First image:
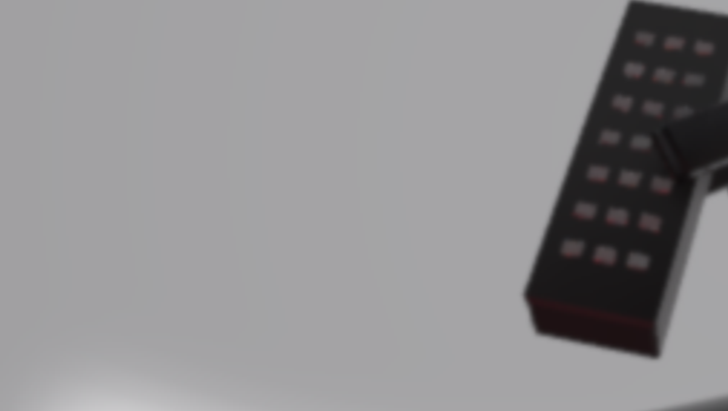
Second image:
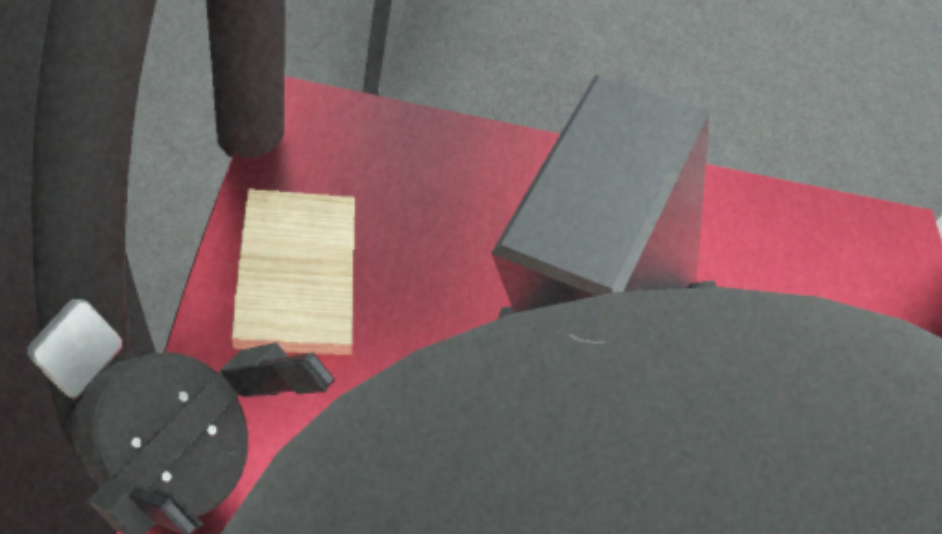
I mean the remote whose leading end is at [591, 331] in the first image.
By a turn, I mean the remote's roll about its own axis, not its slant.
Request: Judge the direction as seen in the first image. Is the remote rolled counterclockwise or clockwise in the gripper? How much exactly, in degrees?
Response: 31° counterclockwise
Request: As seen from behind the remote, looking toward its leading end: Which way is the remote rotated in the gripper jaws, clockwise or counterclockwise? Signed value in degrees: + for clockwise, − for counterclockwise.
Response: 31
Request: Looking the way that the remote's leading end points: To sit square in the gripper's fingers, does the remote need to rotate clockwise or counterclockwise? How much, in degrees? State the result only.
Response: 31° counterclockwise
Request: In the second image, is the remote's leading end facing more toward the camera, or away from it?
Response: away
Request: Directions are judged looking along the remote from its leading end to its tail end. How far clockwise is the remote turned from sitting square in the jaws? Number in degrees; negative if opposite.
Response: -31
